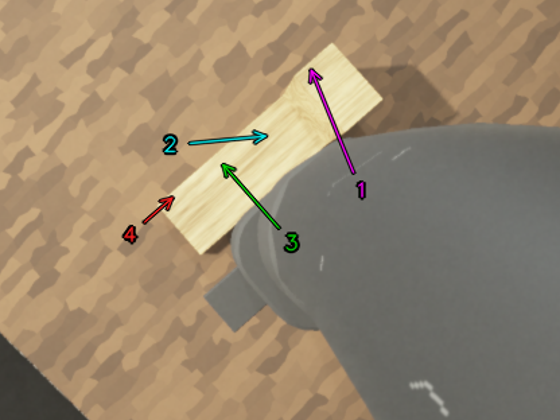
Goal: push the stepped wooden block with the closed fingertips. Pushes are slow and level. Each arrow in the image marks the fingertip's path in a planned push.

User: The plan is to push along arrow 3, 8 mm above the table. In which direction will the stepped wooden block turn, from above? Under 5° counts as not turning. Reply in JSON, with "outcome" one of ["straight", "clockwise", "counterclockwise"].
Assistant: {"outcome": "clockwise"}
